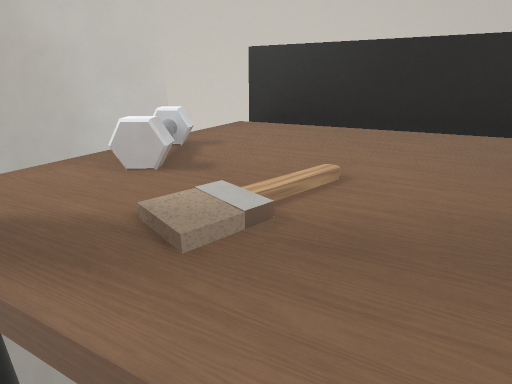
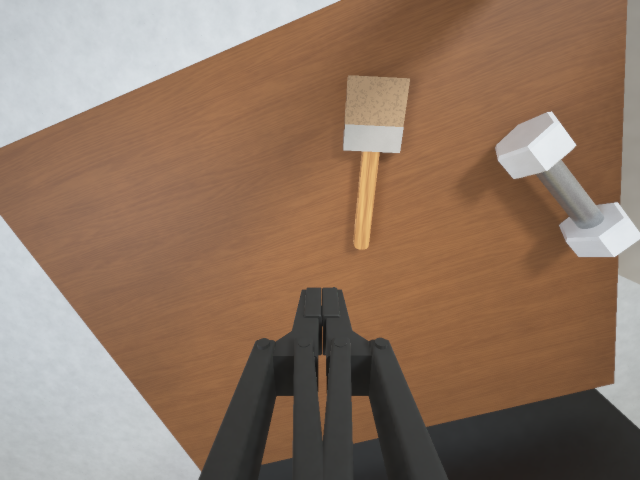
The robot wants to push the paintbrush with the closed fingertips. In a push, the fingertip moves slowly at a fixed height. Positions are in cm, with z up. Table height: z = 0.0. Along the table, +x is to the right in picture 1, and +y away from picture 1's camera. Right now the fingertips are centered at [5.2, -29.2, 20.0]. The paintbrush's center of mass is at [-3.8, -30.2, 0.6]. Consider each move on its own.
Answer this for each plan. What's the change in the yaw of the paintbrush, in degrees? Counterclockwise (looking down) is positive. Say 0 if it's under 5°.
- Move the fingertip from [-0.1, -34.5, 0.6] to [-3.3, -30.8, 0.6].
0
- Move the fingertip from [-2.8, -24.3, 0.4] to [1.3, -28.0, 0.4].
-23
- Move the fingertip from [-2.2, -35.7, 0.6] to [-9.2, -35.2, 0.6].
-20
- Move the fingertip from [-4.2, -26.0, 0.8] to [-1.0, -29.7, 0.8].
-24
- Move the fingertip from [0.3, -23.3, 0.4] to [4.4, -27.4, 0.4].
-27
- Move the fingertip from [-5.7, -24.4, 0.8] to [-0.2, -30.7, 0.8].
-32
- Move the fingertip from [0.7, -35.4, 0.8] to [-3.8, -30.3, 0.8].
0
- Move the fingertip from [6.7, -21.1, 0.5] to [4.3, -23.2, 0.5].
0
